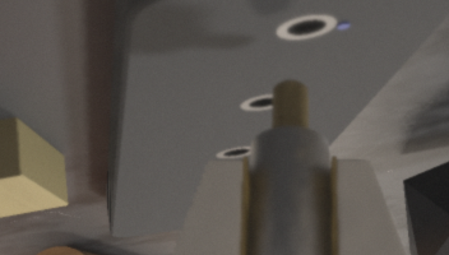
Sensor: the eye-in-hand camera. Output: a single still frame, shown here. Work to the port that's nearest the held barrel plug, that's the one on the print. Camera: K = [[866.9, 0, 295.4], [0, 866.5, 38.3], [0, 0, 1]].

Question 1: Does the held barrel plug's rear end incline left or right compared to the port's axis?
left
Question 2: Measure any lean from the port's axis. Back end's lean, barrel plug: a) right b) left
b
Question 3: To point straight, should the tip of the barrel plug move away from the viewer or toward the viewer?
toward
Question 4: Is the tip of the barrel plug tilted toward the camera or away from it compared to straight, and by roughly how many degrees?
Away from the camera, 19°
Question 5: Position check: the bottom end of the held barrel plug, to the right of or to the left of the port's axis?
left
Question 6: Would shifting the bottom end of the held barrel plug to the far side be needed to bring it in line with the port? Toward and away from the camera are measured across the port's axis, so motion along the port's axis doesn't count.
no
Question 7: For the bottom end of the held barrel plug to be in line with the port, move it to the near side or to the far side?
near side
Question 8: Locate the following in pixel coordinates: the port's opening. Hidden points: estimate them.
(306, 27)
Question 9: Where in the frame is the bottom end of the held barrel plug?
(290, 86)
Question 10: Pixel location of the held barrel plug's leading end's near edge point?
(289, 79)
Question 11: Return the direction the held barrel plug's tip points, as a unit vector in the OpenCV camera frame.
[0.00, -0.78, 0.63]
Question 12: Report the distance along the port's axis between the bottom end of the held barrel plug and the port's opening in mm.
7.8 mm
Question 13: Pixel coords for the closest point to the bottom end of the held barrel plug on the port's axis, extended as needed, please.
(315, 74)
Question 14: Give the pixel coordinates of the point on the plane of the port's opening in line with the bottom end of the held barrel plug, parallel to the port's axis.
(281, 40)
